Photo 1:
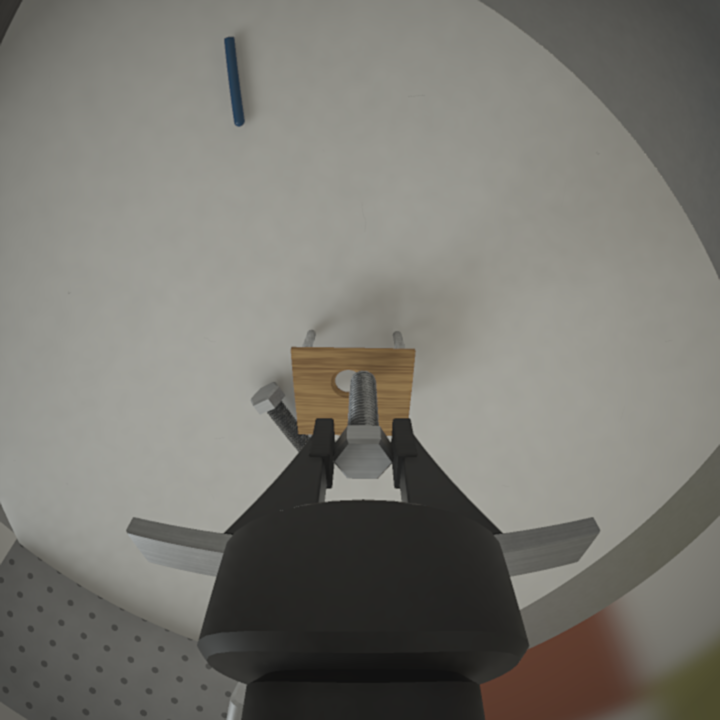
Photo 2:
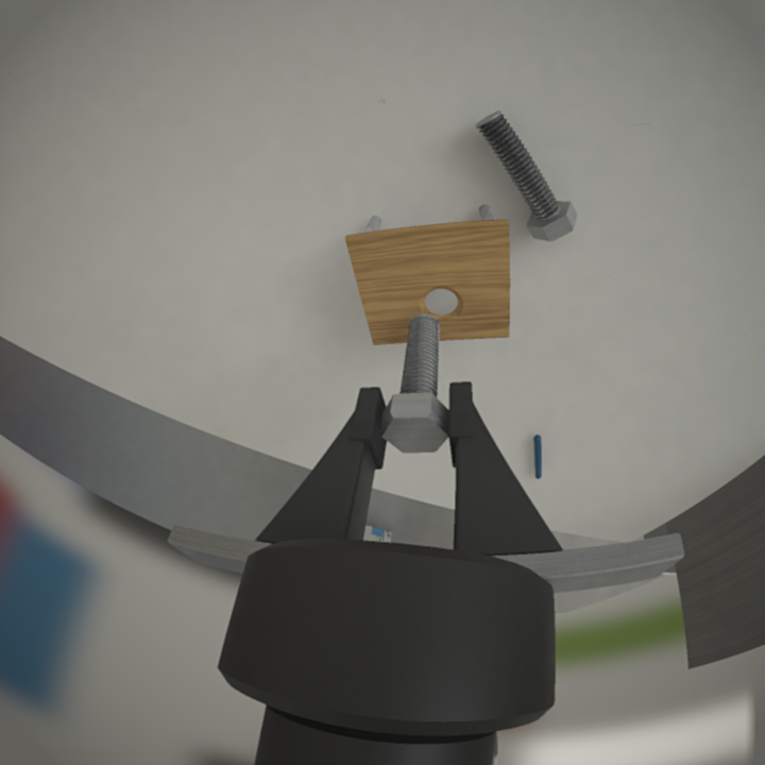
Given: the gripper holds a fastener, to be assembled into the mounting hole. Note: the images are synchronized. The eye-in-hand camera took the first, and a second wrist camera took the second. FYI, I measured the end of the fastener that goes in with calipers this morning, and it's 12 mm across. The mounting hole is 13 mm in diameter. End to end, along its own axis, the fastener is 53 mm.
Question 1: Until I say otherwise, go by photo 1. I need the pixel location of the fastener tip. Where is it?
[363, 381]
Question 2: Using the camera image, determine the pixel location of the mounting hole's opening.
[348, 383]
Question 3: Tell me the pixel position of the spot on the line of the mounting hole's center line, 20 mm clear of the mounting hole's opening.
[346, 407]
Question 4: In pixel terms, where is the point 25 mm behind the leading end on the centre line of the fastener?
[363, 413]
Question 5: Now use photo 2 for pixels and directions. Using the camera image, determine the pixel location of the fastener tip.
[424, 325]
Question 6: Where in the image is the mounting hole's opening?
[441, 305]
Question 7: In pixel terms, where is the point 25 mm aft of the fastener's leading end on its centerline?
[420, 369]
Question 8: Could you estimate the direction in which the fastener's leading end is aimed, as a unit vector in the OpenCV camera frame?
[0.13, -0.70, 0.70]
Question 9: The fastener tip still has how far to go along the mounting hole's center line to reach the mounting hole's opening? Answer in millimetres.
6.3 mm
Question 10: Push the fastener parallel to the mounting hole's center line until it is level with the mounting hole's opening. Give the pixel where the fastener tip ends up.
[425, 316]
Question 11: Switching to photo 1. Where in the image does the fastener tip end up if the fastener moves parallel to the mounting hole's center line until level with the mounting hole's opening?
[363, 374]
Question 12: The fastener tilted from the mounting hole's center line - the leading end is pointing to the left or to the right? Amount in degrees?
0 degrees
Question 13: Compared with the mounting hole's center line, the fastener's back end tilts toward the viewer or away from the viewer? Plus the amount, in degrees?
0 degrees
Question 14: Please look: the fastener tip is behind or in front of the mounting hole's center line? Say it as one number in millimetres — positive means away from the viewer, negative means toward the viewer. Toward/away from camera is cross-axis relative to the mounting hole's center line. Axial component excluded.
-5.2
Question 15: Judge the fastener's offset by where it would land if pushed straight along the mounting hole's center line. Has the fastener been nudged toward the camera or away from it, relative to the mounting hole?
Toward it
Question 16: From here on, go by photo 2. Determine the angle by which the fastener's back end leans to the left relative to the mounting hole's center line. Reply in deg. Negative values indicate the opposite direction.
0
